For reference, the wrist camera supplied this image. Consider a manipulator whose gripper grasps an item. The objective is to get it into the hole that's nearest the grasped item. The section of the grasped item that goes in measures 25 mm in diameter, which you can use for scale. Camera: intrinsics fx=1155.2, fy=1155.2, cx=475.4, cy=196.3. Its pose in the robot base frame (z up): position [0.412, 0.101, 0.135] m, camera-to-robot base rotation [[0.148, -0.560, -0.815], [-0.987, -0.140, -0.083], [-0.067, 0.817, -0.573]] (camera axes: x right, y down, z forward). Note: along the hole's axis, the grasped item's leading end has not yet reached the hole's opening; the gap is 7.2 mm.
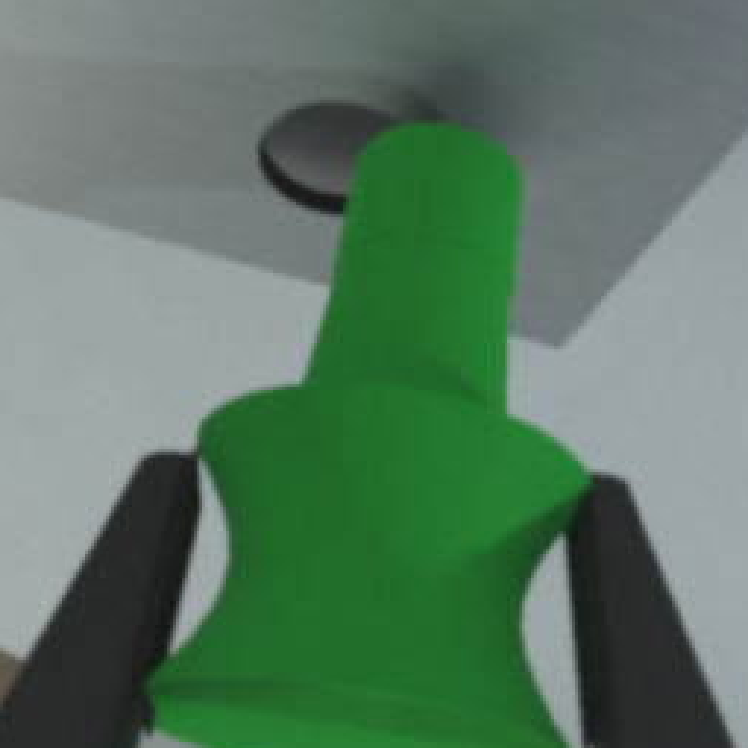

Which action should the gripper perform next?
Swing the item's rear end 5° to the right and 7° nearer to the camera, pivoting on its tip. Move the item 0.0152 m to the left and 0.0063 m further from the camera. Then slide it straight in.
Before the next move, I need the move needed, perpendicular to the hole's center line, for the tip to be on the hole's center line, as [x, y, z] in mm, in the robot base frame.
[-6.9, 14.9, 1.6]
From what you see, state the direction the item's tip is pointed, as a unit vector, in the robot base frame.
[-0.01, -0.04, -1.00]
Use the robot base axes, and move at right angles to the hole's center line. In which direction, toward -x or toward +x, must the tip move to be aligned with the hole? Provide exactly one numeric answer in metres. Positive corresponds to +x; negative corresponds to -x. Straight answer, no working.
-0.0069
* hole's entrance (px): (340, 161)
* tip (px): (440, 174)
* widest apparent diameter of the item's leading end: 160 px
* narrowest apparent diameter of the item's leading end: 96 px
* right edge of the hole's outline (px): (422, 168)
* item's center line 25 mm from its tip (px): (417, 320)
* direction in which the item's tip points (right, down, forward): [0.11, -0.80, 0.59]
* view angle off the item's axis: 53°
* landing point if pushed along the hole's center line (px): (441, 140)
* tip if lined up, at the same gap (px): (336, 195)
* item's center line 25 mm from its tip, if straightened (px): (434, 309)
